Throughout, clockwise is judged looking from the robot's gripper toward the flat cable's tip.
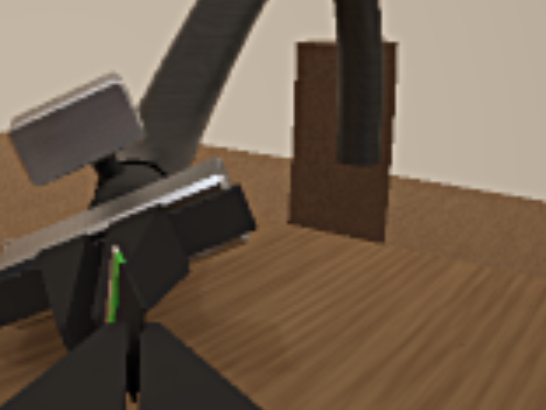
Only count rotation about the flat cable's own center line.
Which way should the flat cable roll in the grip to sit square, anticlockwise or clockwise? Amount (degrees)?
Anticlockwise, 4.5°
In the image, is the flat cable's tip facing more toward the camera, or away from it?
Away
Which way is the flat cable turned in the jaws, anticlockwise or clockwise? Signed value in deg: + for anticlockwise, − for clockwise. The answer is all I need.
-4.5
